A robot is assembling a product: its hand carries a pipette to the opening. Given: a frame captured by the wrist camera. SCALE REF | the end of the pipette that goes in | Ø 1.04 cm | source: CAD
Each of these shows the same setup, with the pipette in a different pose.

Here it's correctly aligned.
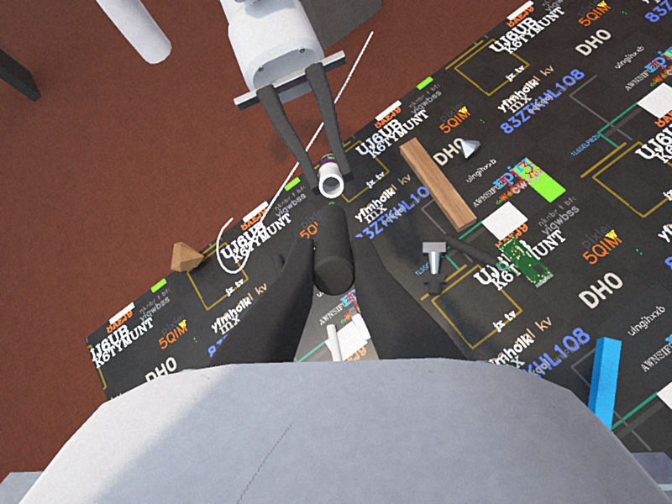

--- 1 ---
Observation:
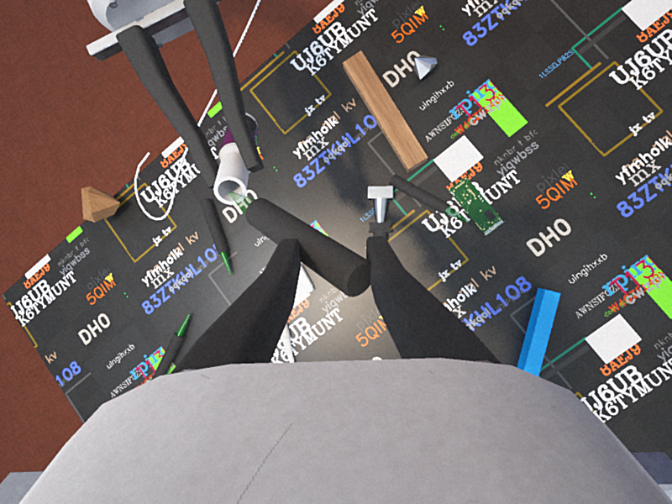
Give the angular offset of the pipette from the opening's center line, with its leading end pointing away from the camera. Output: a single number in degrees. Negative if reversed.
18
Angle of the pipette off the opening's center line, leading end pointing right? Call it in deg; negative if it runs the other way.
-27

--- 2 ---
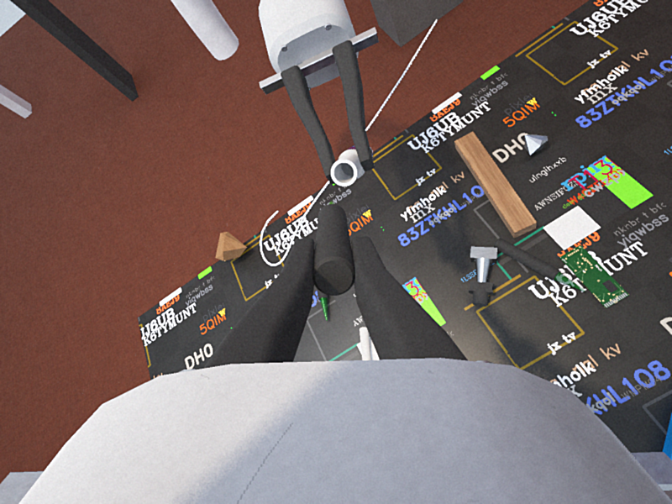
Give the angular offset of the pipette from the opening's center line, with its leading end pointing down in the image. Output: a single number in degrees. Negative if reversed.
0
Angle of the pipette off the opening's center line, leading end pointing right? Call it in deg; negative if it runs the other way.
-11

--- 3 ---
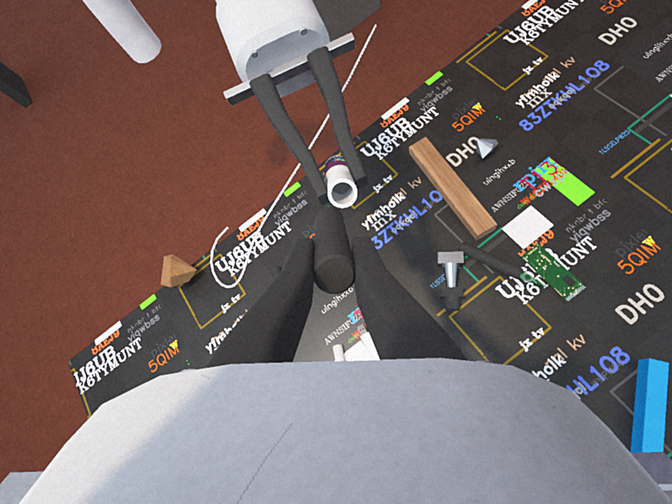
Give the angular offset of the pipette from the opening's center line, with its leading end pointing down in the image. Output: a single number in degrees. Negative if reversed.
1
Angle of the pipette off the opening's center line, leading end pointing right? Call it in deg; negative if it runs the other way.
-1

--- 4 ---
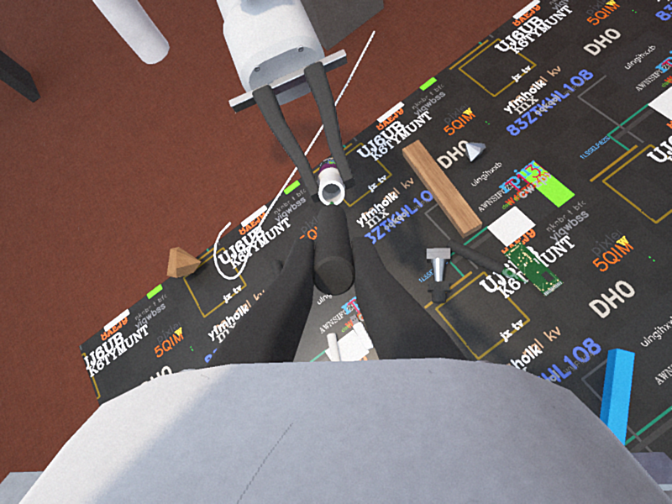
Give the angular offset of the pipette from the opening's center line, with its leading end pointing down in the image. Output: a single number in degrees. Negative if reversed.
0
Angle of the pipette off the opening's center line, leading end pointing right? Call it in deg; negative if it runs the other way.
0

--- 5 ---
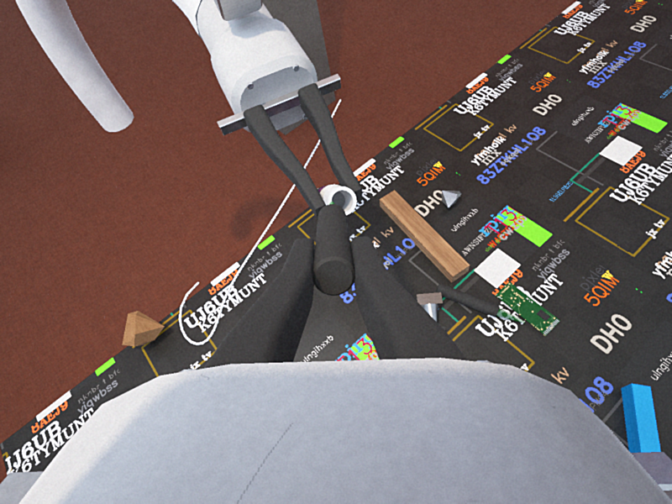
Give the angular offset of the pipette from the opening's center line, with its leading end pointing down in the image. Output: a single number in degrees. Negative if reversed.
-12
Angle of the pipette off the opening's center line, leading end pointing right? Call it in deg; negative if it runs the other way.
7

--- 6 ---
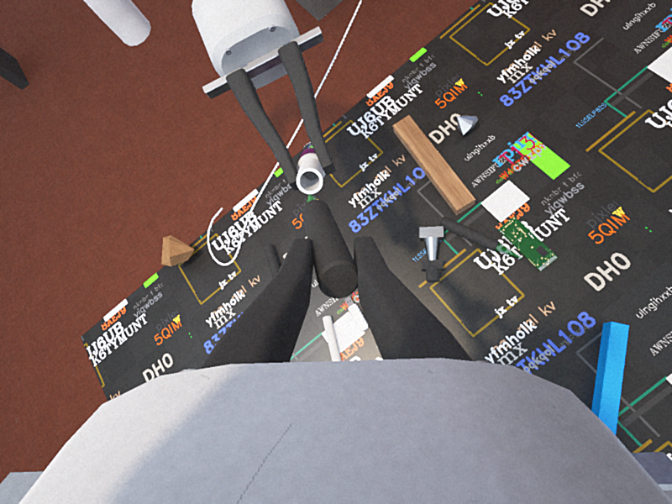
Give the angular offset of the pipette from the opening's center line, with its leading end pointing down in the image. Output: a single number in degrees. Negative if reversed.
0
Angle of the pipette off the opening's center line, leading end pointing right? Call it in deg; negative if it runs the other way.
-8

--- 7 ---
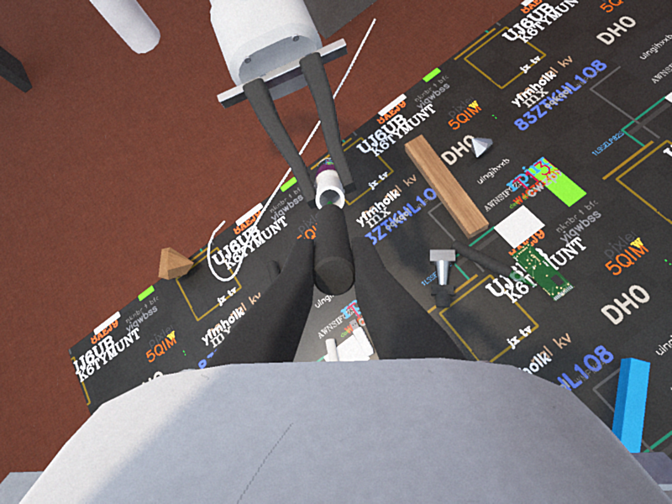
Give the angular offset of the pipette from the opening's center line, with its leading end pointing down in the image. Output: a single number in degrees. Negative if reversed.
1
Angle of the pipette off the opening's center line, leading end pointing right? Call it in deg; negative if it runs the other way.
-1
